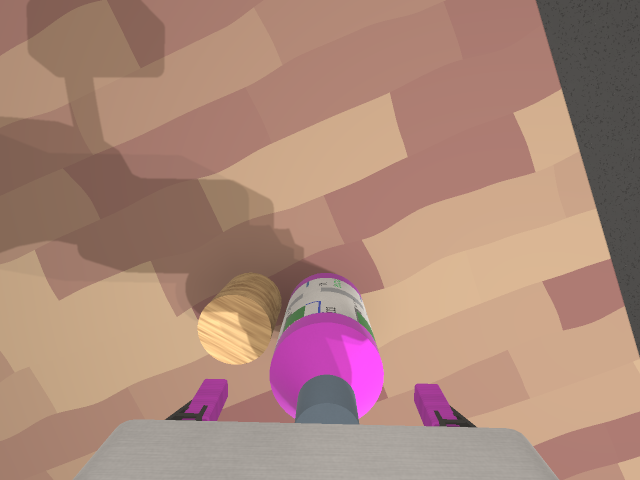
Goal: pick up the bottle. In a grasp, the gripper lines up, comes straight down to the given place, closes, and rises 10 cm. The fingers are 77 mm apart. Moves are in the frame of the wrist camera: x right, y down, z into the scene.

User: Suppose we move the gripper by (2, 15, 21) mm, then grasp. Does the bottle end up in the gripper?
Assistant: Yes.
